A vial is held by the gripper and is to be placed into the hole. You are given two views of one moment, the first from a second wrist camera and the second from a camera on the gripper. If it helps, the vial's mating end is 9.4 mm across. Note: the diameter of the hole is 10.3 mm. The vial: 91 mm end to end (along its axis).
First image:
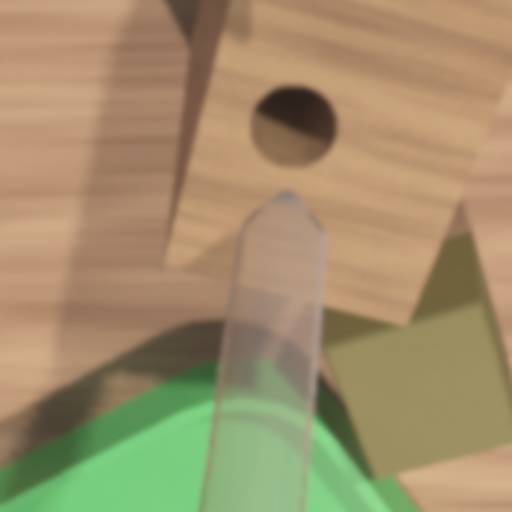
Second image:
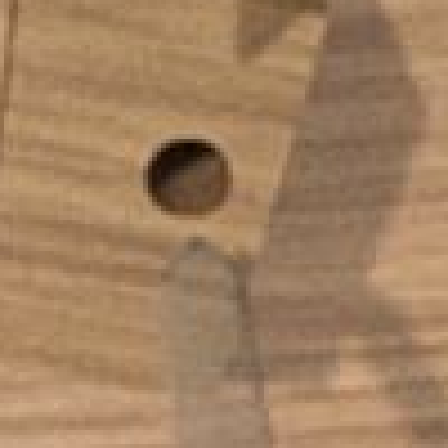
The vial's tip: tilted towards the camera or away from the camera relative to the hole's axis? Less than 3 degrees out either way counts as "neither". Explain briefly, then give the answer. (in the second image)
Tip at (196,246)
30 mm back along its center line: (221,422)
If it were straight, that would be at (206,428)
The difference has a component of 5.0 px towards the camera
At about 7.93 px/mm, that's 5.0 / 7.93 = 0.6 mm
Its back end leans asin(0.6 / 30) = 1° that way, so its tip points away from the camera
=> neither
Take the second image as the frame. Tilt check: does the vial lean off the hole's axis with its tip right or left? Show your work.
Tip at (196,246)
30 mm back along its center line: (221,422)
If it were straight, that would be at (206,428)
The difference has a component of 14.9 px right
At about 10.18 px/mm, that's 14.9 / 10.18 = 1.5 mm
Its back end leans asin(1.5 / 30) = 3° that way, so its tip points left
=> Left
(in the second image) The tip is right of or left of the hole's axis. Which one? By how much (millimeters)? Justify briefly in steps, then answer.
Tip at (196,246), hole at (188,179)
Gap along the axis ≈ 14.4 mm
Pushed straight in, it lands at (192,173)
Its miss has a component of 4.6 px right
Scale that way ≈ 8.56 px/mm
Offset = 4.6 / 8.56 = 0.5 mm
=> Right, 0.5 mm
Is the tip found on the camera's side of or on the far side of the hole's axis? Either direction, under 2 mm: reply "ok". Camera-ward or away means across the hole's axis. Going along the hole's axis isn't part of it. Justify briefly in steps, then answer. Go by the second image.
The second image: tip at (196,246), hole at (188,179)
The first image: tip at (287,199), hole at (293,127)
Let g be the gap along the axis, d the offset away from the second image's camera, and s the offset to the right in the second image
s ≈ 0.5 mm
In the second image it looks 7.0 mm out along the axis: 0.53 g + 0.85 d = 7.0
In the first image it looks 7.3 mm out along the axis: 0.47 g - 0.88 d = 7.3
Solving: g = 14.3 mm, d = -0.7 mm
=> ok
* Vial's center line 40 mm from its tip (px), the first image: (260,439)
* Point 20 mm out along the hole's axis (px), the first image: (291,221)
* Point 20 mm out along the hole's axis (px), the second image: (193,283)
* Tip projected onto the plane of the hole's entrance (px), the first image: (288,133)
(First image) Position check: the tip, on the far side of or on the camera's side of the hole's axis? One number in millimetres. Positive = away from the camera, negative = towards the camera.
0.7
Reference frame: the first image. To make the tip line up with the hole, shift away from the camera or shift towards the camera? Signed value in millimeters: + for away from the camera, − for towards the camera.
-0.7
